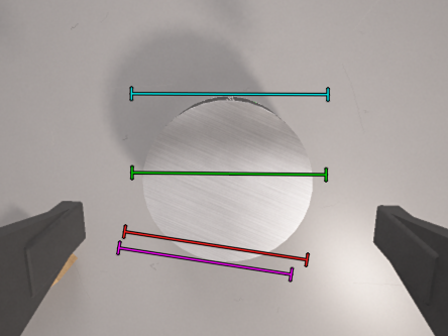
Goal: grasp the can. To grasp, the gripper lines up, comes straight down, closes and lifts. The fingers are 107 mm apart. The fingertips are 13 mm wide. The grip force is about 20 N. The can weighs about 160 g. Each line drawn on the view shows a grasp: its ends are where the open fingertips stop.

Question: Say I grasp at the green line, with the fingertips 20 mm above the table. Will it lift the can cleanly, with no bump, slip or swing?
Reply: Yes.
